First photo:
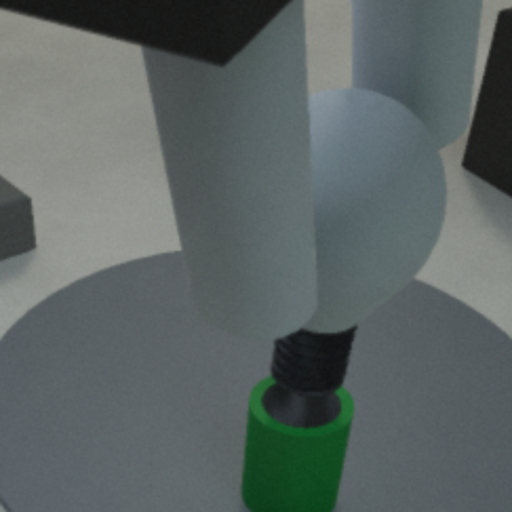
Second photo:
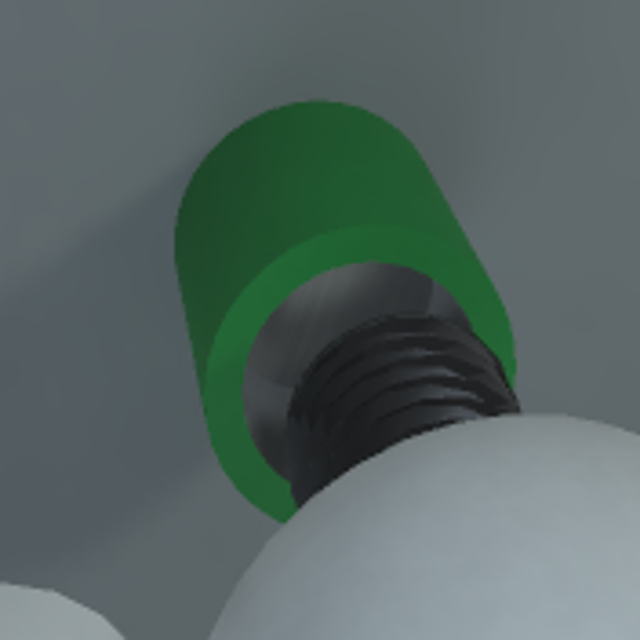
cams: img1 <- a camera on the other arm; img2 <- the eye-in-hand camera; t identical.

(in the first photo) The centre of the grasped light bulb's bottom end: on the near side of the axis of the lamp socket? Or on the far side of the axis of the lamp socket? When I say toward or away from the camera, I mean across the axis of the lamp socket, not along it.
far side
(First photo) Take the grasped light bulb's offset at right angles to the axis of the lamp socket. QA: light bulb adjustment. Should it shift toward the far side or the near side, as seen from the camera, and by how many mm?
Near side, 0.9 mm
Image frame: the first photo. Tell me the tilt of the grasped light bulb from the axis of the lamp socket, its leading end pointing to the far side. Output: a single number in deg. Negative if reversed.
2
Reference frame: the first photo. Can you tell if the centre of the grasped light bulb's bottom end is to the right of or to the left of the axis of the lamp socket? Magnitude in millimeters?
right, 0.3 mm
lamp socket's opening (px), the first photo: (301, 402)
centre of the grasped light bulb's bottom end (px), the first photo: (307, 374)
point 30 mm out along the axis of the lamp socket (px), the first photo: (326, 223)
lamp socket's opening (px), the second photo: (362, 380)
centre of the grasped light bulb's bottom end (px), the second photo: (396, 418)
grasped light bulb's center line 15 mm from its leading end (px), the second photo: (459, 604)
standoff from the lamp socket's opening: 4.7 mm
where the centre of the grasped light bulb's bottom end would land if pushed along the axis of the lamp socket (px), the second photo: (380, 375)
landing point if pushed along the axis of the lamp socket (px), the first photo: (303, 399)
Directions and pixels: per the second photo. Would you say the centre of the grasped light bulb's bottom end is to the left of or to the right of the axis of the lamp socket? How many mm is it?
right, 0.9 mm
